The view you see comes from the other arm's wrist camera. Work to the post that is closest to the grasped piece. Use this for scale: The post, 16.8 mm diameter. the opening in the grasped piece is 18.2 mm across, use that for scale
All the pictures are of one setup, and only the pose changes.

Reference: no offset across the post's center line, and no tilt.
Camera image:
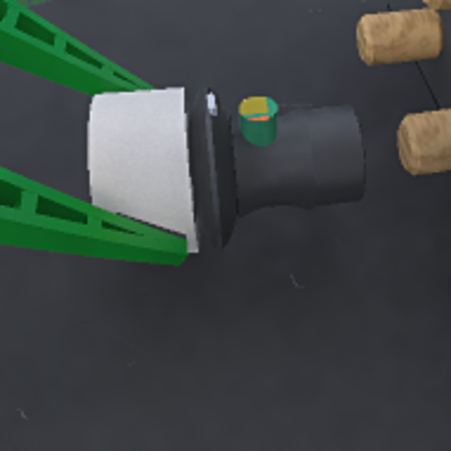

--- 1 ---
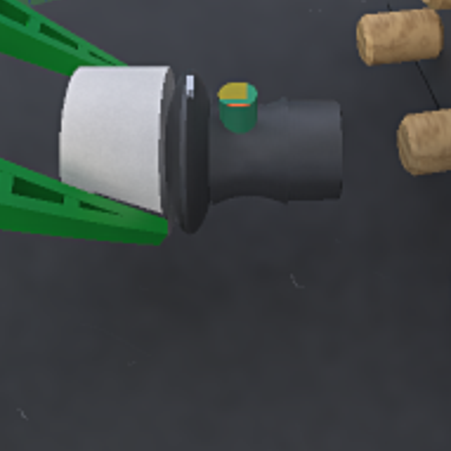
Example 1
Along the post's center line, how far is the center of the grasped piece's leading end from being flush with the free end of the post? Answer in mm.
19.4 mm

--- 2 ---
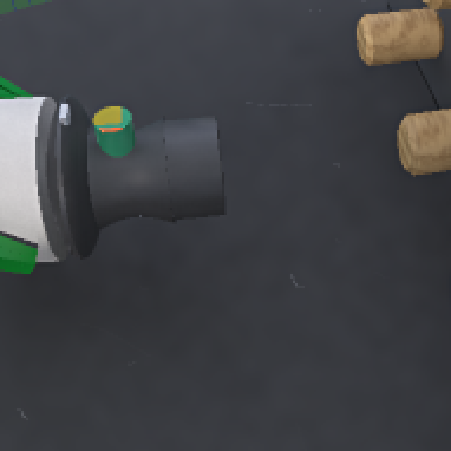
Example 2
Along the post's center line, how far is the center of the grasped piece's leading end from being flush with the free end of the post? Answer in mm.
49.9 mm

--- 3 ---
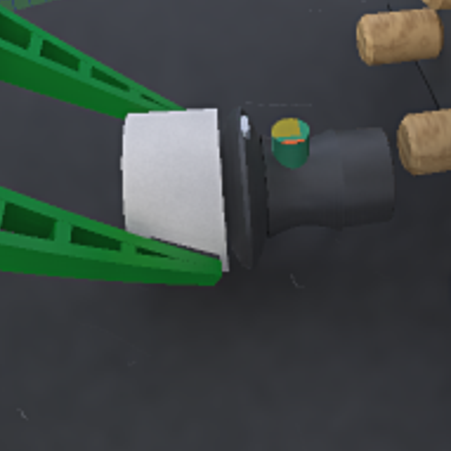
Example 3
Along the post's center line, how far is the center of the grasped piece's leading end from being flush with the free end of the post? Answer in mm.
6.3 mm

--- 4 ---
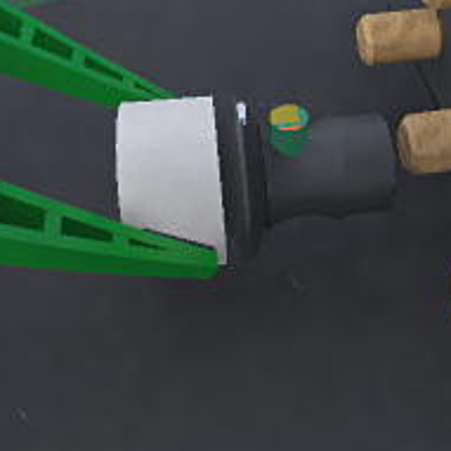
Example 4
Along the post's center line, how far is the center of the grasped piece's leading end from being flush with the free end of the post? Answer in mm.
7.0 mm

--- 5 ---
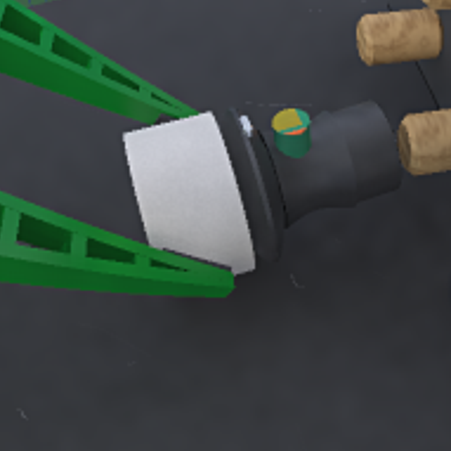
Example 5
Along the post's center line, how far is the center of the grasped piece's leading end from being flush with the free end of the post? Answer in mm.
4.9 mm

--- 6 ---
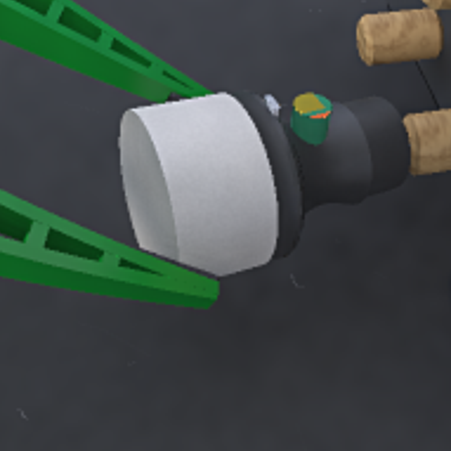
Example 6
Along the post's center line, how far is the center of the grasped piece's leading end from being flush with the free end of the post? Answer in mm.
5.5 mm

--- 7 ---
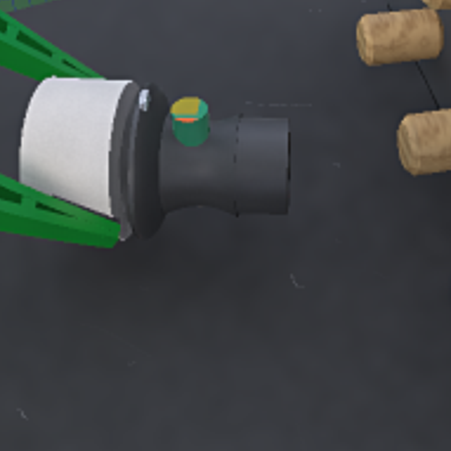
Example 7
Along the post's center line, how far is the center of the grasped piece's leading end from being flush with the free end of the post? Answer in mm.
31.6 mm
